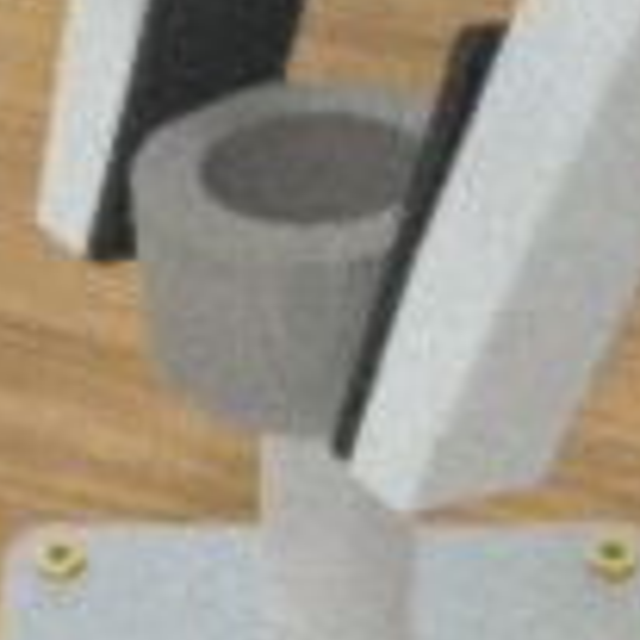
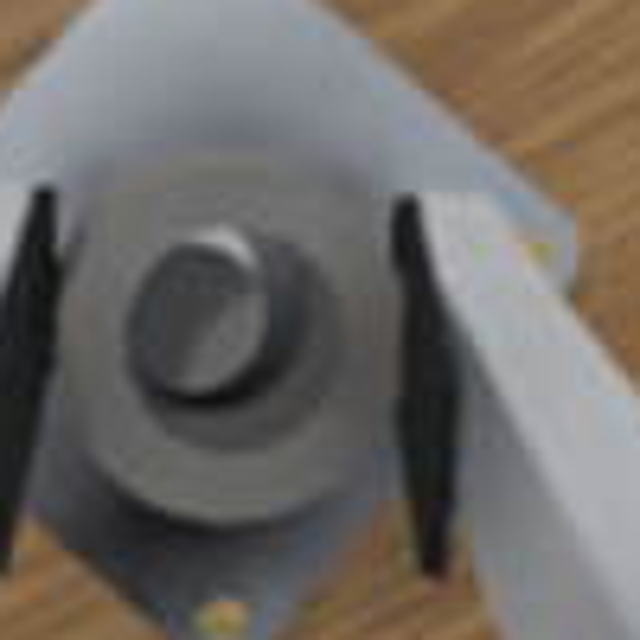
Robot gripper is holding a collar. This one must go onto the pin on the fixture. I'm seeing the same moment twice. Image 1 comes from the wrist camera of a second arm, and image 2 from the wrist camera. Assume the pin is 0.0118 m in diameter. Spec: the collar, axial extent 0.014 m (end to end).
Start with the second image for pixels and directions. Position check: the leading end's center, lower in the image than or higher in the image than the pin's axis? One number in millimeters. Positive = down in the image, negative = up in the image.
-0.5
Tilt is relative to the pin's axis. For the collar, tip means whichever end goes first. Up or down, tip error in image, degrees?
Up 4°
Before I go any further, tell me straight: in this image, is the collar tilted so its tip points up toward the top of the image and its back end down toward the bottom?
Yes
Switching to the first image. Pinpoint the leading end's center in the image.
(320, 341)
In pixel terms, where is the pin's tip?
(340, 368)
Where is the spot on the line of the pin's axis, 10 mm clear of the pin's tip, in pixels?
(340, 260)
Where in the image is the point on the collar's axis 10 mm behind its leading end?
(315, 221)
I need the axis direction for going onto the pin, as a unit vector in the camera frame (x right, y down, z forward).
[0.04, 0.70, 0.71]
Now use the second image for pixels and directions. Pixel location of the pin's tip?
(192, 315)
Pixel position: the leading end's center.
(211, 310)
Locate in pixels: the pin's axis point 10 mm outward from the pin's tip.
(190, 327)
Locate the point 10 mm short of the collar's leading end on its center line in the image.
(227, 330)
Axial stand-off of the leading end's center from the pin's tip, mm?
1.9 mm
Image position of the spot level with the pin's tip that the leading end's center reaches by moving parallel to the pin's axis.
(211, 308)
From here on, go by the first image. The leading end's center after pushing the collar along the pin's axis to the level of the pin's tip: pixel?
(320, 360)
